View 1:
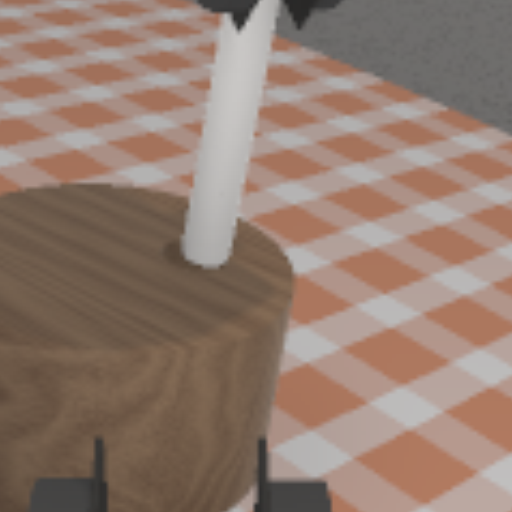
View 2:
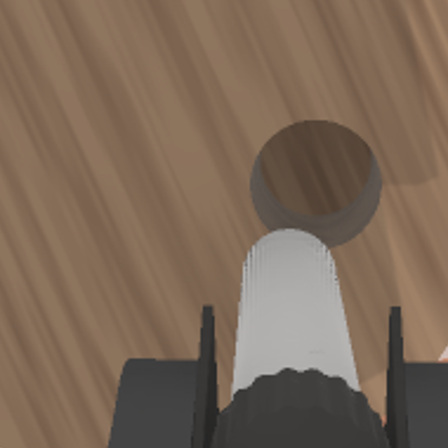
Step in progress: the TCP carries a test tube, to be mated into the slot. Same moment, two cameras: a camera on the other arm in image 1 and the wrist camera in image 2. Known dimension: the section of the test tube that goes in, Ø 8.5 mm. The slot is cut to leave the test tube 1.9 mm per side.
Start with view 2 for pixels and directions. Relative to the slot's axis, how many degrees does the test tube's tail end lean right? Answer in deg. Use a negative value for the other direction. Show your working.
Leading end at [289, 272]
50 mm back along its center line: [297, 436]
If it were straight, that would be at [276, 398]
The difference has a component of 22.2 px right
At about 16.45 px/mm, that's 22.2 / 16.45 = 1.3 mm
Its tail end leans asin(1.3 / 50) = 1° that way, so its leading end points left
Final answer: 1
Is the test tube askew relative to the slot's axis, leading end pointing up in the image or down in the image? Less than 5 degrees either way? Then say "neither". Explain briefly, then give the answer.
Leading end at [289, 272]
50 mm back along its center line: [297, 436]
If it were straight, that would be at [276, 398]
The difference has a component of 37.5 px down in the image
At about 16.07 px/mm, that's 37.5 / 16.07 = 2.3 mm
Its tail end leans asin(2.3 / 50) = 3° that way, so its leading end points up in the image
Final answer: neither
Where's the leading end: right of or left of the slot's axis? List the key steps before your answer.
Leading end at [289, 272], slot at [315, 185]
Gap along the axis ≈ 4.1 mm
Pushed straight in, it lands at [289, 266]
Its miss has a component of 25.3 px left
Scale that way ≈ 10.72 px/mm
Offset = 25.3 / 10.72 = 2.4 mm
Final answer: Left
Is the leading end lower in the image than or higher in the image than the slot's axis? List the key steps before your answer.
Leading end at [289, 272], slot at [315, 185]
Gap along the axis ≈ 4.1 mm
Pushed straight in, it lands at [289, 266]
Its miss has a component of 81.2 px down in the image
Scale that way ≈ 10.61 px/mm
Offset = 81.2 / 10.61 = 7.7 mm
Final answer: Lower
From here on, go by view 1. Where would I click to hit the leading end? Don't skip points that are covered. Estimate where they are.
[204, 255]
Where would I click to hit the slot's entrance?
[194, 254]
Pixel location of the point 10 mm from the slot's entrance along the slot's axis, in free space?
[201, 205]
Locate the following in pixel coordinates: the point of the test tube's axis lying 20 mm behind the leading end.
[224, 152]
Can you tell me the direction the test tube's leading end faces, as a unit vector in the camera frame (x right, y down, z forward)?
[-0.12, 0.82, 0.56]
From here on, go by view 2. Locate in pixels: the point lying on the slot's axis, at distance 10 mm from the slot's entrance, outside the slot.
[315, 196]
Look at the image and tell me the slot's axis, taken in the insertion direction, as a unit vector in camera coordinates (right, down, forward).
[0.08, -0.11, 0.99]
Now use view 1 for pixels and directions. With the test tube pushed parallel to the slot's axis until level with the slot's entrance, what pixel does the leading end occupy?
[202, 275]
